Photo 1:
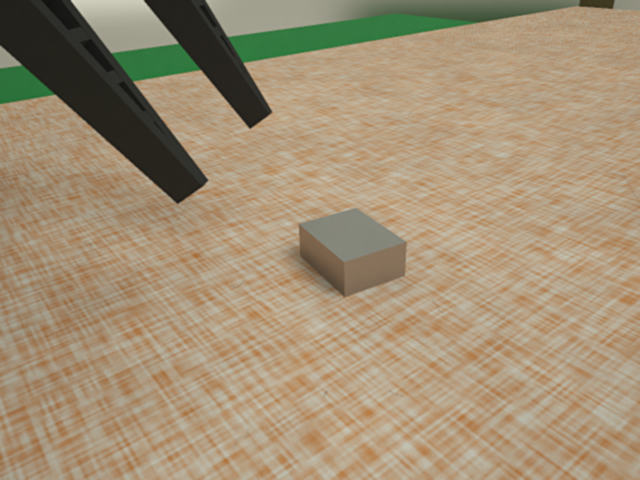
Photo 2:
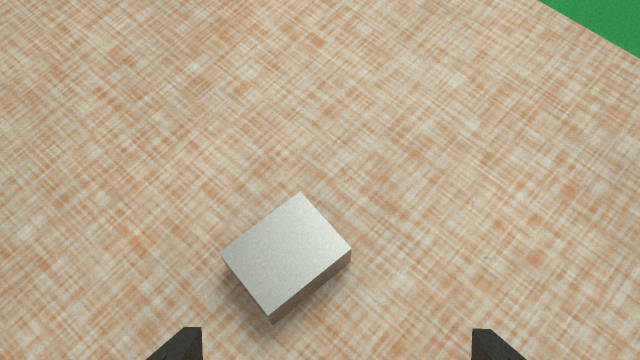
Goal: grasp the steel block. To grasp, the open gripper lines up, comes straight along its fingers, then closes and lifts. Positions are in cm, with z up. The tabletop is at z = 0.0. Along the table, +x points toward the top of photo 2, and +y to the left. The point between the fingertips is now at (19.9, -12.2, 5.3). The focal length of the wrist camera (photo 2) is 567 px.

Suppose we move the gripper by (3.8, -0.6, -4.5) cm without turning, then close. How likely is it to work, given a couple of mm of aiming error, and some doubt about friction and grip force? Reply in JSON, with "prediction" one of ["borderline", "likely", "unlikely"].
{"prediction": "unlikely"}

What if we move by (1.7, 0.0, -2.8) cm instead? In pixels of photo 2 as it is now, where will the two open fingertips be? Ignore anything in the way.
(227, 306) and (444, 307)

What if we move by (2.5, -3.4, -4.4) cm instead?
(341, 291) and (539, 292)

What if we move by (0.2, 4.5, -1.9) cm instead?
(56, 351) and (291, 353)

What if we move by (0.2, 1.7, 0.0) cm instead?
(135, 337) and (401, 339)
